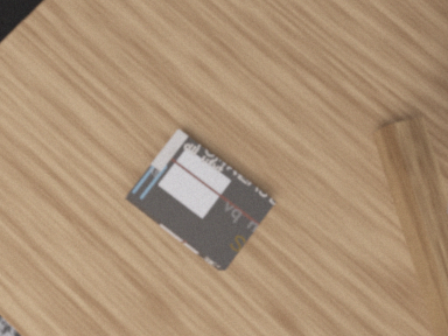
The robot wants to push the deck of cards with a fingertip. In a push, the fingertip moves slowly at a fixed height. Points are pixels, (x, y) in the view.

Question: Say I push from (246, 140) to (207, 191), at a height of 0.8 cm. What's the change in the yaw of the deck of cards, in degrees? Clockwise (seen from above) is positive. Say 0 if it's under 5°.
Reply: 0
